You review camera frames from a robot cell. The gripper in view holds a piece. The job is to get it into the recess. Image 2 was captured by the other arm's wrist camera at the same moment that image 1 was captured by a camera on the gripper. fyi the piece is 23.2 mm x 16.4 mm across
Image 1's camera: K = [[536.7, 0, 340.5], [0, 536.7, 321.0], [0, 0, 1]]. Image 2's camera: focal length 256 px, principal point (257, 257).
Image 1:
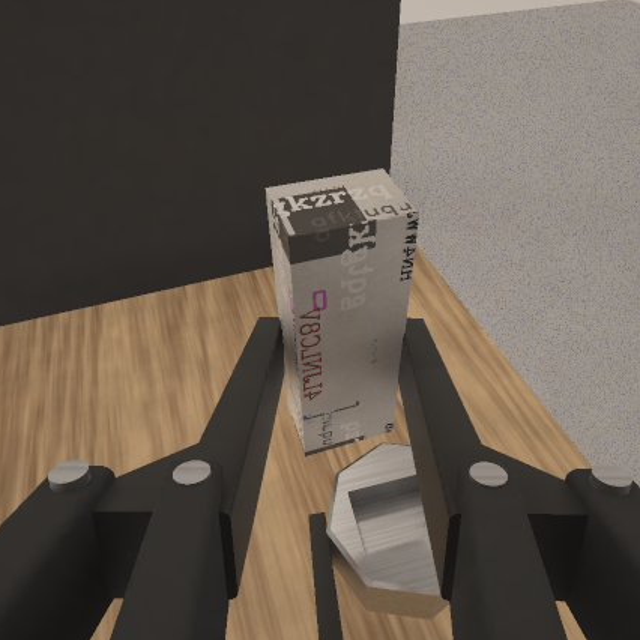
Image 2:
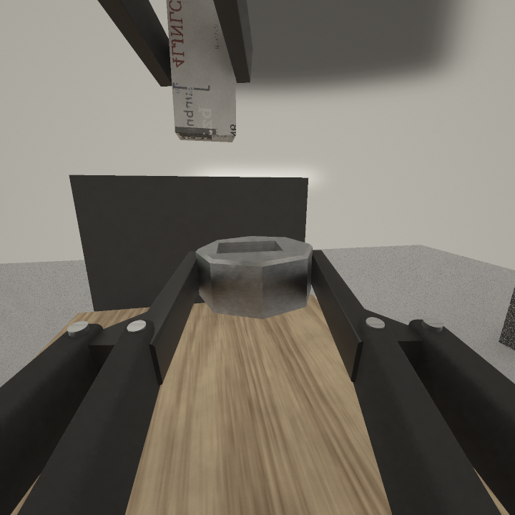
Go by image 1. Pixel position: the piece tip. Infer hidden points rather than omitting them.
(339, 418)
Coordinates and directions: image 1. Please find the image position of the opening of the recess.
(397, 510)
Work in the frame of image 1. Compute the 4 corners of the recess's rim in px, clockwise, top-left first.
(347, 491), (426, 471), (451, 529), (365, 553)
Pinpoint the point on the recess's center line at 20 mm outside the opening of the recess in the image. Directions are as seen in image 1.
(400, 477)
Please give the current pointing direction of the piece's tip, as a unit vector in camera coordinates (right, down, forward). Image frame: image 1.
[0.00, 0.72, 0.69]
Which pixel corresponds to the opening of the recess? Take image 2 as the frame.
(248, 246)
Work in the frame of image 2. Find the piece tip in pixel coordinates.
(206, 138)
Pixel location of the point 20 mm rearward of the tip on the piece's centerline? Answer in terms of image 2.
(204, 83)
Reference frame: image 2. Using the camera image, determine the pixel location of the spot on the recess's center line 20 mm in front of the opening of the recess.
(247, 200)
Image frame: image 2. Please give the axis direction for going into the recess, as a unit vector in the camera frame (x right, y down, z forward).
[0.02, 0.96, 0.27]
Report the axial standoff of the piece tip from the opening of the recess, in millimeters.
45.7
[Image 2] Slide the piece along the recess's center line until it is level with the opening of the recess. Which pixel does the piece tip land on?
(213, 244)
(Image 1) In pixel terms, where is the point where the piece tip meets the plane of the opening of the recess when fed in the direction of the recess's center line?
(344, 503)
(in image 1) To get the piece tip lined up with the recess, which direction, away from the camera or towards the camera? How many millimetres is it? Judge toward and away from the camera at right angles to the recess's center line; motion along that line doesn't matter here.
1.6 mm towards
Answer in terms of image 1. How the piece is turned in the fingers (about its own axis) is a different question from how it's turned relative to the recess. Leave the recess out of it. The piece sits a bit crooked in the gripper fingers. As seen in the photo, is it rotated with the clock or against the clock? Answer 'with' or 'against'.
against
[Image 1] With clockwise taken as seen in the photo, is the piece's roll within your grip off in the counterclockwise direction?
Yes
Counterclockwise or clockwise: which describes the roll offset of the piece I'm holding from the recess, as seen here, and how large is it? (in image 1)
Counterclockwise, 5°.
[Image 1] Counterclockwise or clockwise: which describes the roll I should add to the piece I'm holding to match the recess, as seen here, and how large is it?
Clockwise, 5°.
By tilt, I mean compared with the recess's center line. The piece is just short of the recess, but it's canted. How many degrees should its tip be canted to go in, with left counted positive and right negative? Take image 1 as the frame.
-2°
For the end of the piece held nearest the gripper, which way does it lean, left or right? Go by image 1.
right
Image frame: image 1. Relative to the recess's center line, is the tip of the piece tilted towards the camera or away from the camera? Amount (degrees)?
0 deg
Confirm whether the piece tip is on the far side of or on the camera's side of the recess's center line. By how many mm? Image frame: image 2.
6.9 mm to the far side
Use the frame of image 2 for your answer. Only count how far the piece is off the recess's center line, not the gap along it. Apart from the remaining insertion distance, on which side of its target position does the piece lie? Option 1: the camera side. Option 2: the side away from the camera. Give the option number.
2
